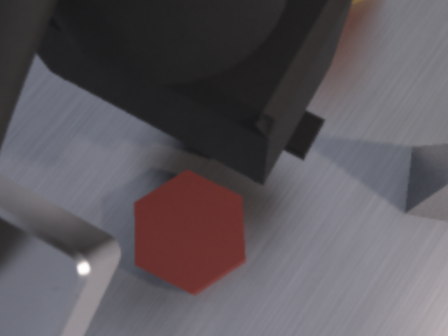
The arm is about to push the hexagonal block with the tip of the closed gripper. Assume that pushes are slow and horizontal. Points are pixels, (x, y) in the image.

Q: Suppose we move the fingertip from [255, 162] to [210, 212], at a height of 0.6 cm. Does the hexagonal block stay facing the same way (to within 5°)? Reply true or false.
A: true
